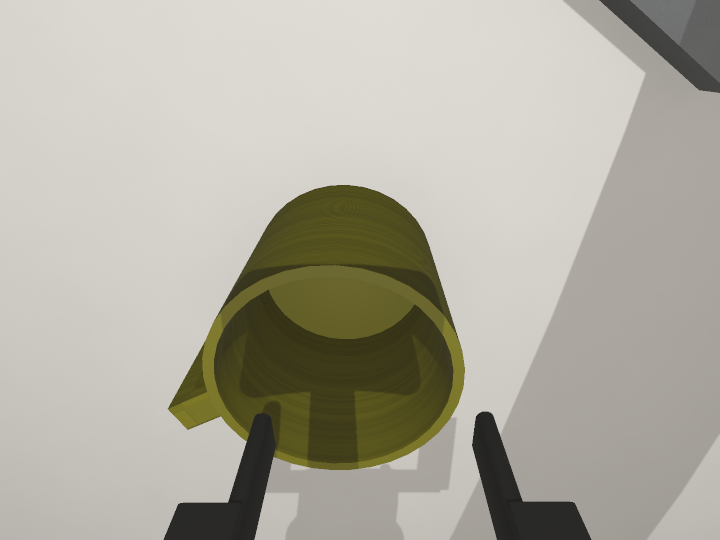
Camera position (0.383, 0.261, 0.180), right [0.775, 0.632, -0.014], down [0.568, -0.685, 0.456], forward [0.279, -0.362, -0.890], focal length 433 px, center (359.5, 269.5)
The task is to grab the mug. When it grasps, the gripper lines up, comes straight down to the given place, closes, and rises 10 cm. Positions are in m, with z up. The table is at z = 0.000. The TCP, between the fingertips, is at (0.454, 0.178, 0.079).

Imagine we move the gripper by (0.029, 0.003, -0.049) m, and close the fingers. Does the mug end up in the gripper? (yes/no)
no

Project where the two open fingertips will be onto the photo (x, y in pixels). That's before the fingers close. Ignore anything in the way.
(355, 368) and (500, 367)

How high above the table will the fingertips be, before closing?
0.030 m

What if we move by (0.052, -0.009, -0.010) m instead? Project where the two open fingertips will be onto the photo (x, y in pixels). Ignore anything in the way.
(376, 484) and (543, 483)

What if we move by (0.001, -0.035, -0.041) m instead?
(250, 401) and (396, 399)

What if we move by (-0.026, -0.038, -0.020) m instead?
(172, 413) and (339, 411)

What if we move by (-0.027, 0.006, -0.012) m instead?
(222, 352) and (418, 350)

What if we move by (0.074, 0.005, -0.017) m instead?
(440, 475) and (601, 474)

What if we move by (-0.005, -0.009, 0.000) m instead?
(247, 438) and (442, 436)

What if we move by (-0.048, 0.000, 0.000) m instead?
(139, 353) and (357, 351)
